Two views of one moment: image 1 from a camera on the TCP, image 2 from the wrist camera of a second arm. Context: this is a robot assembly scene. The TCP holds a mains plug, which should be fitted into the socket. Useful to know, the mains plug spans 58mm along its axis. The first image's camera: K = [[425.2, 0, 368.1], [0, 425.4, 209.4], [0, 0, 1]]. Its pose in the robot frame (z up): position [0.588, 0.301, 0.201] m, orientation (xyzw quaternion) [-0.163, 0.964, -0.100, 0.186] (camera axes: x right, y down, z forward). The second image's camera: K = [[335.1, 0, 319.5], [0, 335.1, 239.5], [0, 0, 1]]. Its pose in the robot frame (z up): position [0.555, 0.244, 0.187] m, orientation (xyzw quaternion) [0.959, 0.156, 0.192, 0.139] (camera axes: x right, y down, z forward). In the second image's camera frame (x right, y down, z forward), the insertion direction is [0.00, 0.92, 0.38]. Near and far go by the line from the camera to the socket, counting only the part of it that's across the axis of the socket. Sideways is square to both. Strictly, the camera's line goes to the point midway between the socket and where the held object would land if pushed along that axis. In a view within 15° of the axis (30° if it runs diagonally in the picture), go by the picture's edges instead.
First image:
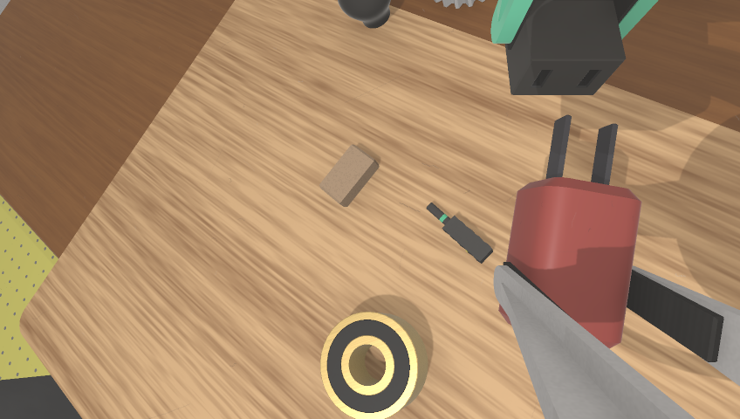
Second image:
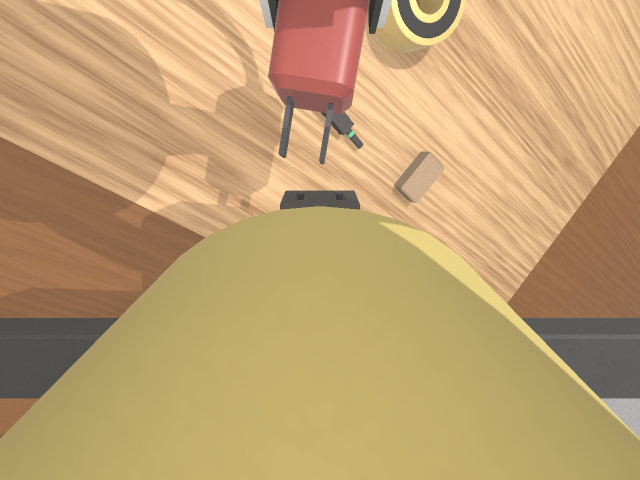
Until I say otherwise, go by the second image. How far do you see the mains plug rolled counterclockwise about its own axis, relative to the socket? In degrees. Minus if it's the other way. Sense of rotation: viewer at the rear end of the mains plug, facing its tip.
-4
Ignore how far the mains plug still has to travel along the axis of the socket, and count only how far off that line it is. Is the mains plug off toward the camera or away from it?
away
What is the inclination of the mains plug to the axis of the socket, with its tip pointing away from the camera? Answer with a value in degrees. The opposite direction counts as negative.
-15
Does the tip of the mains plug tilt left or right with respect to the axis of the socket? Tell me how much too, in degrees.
10° left
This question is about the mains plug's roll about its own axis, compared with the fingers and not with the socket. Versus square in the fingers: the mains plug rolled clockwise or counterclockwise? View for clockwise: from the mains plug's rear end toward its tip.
Clockwise
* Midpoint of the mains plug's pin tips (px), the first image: [585, 121]
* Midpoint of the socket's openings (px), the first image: [564, 79]
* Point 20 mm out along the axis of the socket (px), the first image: [575, 146]
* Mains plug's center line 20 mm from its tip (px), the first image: [574, 194]
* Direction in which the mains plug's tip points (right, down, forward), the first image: [0.17, -0.99, 0.04]
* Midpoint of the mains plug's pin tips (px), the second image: [301, 160]
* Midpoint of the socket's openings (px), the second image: [320, 196]
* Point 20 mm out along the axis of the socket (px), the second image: [320, 130]
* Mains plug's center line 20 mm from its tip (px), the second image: [312, 95]
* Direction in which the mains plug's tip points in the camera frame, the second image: [-0.17, 0.98, 0.12]
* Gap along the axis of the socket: 10.9 mm
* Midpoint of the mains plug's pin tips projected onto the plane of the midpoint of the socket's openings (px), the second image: [302, 193]
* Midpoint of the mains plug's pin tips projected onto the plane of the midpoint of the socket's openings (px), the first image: [579, 86]
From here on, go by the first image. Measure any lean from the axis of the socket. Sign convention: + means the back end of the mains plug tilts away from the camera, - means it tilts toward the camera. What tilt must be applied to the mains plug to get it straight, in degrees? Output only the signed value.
-9
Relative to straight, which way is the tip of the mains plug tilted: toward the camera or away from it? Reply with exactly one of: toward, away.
toward
